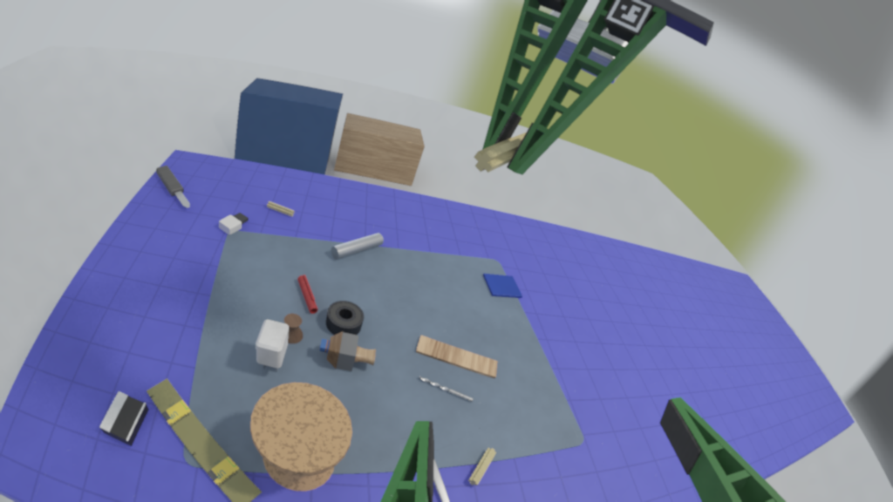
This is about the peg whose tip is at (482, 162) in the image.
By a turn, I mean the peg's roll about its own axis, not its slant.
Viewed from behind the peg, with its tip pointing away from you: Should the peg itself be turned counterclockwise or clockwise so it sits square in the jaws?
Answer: Clockwise
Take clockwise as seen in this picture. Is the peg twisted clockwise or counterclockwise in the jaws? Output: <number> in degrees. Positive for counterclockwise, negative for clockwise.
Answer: -18
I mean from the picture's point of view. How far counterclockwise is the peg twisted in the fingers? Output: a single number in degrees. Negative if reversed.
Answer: -18
